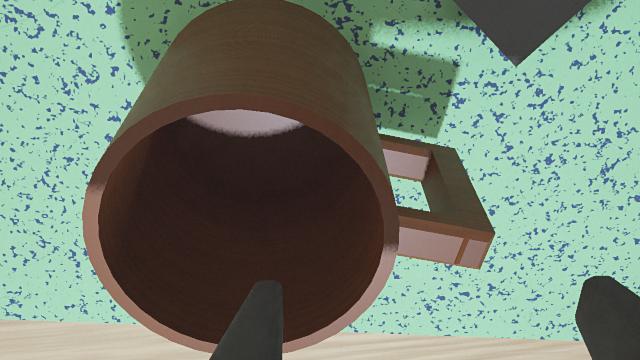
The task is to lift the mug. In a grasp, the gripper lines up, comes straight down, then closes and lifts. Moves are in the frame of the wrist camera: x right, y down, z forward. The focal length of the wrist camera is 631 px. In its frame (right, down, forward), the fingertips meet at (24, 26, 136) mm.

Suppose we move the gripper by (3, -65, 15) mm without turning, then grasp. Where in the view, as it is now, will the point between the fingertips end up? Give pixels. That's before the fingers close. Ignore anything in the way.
(431, 17)

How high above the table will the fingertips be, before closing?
54 mm

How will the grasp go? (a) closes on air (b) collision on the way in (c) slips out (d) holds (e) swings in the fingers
b

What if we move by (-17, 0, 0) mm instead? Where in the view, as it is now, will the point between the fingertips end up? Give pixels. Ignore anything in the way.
(354, 301)

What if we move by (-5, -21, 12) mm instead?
(400, 203)

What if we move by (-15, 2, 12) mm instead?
(358, 299)

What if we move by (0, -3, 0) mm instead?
(431, 288)

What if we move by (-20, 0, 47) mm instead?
(334, 270)
